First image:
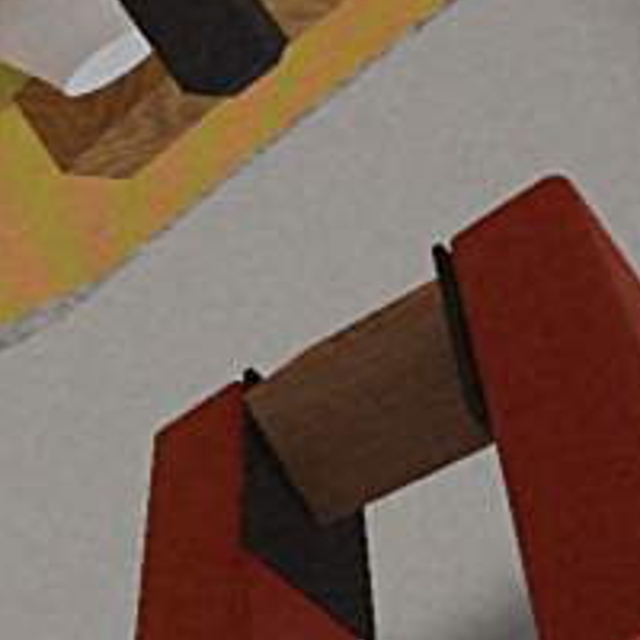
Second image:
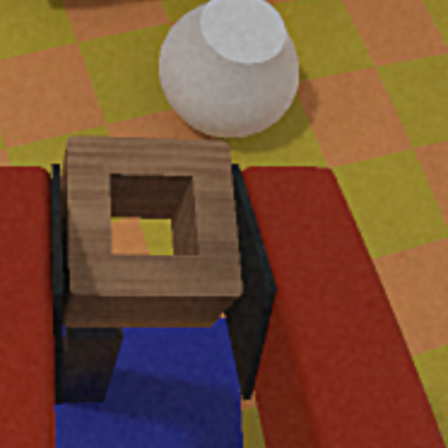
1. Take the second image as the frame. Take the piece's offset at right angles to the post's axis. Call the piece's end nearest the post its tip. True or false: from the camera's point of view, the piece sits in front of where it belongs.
False
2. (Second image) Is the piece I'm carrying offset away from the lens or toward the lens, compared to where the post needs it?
It's offset away from the lens.
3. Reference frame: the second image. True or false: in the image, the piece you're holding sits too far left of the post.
False
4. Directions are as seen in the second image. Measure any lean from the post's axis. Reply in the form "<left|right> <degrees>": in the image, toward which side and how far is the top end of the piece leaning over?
right 4
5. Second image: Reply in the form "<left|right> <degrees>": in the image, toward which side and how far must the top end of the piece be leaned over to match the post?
left 4
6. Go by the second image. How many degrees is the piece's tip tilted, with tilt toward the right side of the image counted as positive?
-4°
